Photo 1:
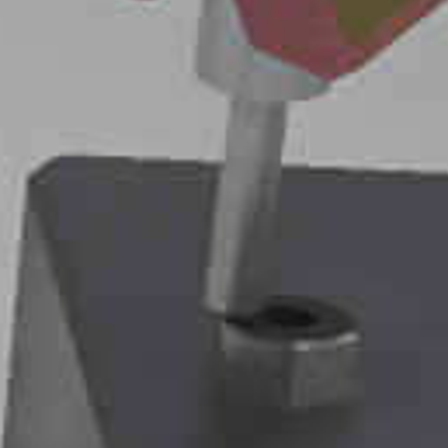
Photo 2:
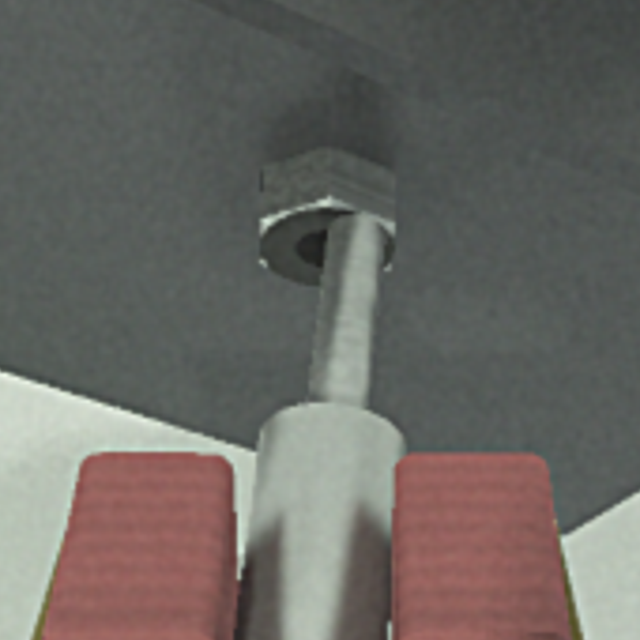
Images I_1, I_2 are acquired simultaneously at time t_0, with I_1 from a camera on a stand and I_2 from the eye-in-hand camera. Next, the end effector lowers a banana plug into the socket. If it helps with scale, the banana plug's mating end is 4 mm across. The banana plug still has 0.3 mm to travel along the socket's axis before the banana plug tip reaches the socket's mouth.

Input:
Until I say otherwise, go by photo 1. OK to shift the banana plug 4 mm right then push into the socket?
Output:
Not yet. Tilt the banana plug's back end 6° away from the camera, pivoting on its leading end. Then make that move, and push it straight in.
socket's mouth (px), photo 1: (286, 317)
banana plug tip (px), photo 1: (233, 310)
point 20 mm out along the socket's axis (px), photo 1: (315, 44)
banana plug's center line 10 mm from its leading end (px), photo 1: (249, 180)
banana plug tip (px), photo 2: (357, 226)
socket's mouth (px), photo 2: (326, 248)
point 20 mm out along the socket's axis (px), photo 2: (323, 498)
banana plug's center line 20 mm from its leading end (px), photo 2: (329, 470)
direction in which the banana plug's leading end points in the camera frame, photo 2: [0.10, -0.87, 0.49]
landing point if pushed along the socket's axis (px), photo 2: (357, 222)
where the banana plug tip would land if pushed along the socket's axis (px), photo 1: (232, 314)
